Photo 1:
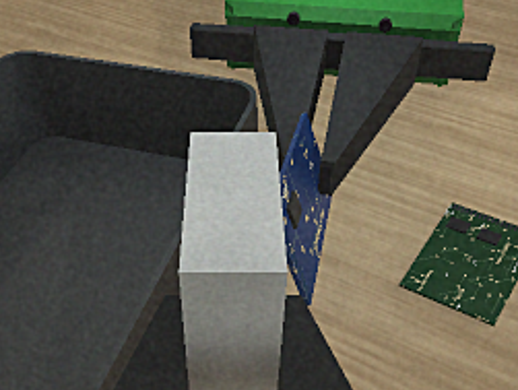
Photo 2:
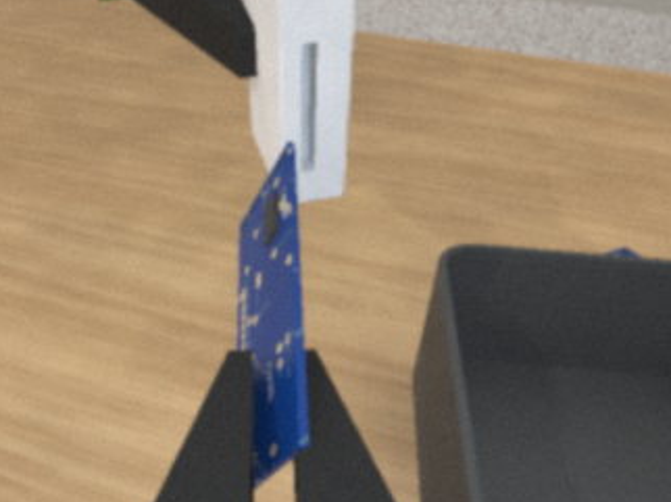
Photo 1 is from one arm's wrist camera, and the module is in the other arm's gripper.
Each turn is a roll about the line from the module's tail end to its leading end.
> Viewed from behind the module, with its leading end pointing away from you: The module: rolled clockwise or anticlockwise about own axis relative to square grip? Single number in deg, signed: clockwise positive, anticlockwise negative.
24.0

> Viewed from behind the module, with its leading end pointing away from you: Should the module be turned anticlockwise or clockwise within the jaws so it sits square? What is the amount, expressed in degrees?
24.0° anticlockwise

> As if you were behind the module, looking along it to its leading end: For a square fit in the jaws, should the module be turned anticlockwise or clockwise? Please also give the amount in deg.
24.0° anticlockwise
